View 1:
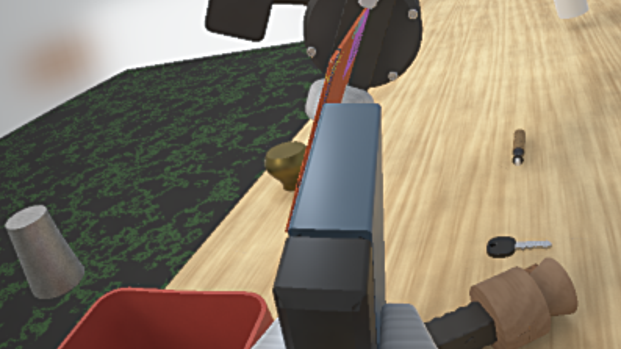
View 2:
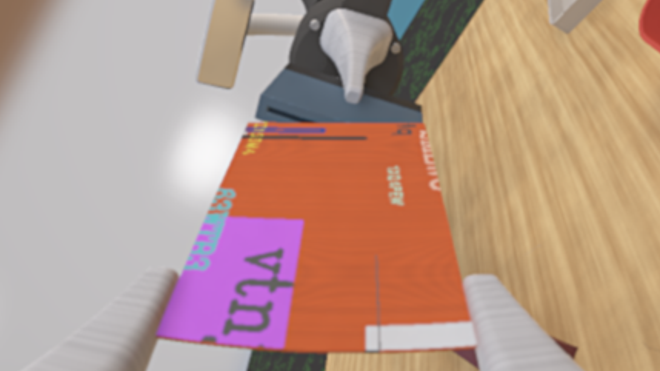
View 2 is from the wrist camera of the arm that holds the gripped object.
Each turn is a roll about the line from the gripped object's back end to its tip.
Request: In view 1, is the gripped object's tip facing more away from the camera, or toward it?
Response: toward
